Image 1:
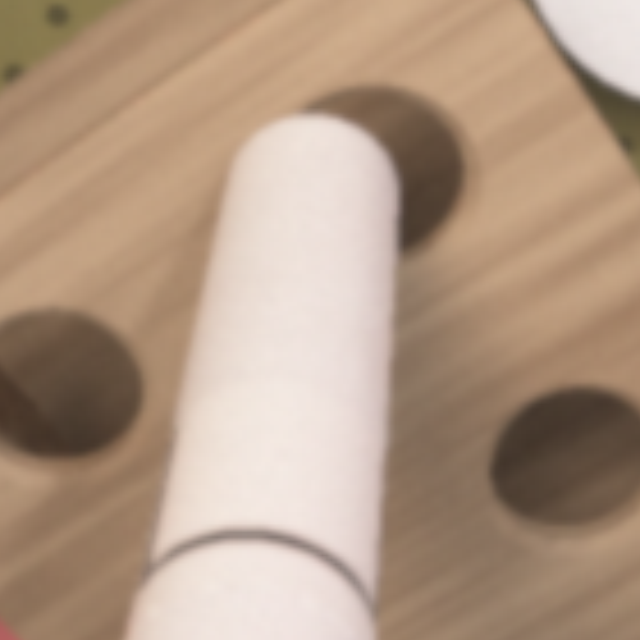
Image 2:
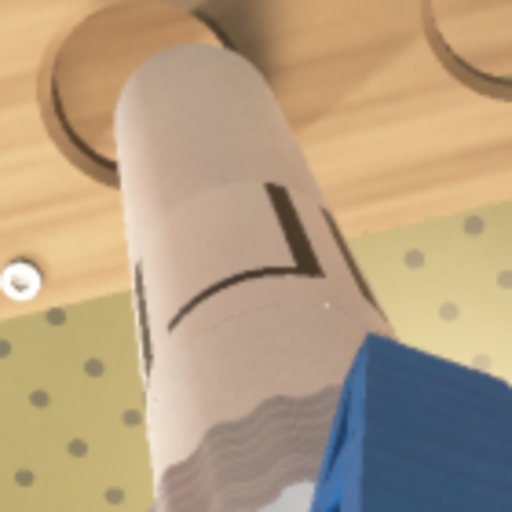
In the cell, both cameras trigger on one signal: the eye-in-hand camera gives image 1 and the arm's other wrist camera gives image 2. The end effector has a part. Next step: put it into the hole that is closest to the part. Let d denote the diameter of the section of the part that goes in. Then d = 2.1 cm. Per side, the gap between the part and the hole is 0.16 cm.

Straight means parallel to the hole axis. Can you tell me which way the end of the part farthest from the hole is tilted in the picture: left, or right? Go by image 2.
Right
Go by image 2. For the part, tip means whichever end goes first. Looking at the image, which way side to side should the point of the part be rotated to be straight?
Right
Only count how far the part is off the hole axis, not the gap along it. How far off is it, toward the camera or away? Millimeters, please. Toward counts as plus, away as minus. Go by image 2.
-1.0 mm
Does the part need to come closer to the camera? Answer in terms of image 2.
Yes.
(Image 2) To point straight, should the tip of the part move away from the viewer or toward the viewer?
toward
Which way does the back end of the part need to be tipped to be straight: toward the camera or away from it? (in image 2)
The back end needs to be tipped away from the camera.
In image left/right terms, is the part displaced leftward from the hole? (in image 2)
No
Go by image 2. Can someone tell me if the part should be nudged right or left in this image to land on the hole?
It should be nudged left.
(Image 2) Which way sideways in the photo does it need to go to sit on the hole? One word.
left
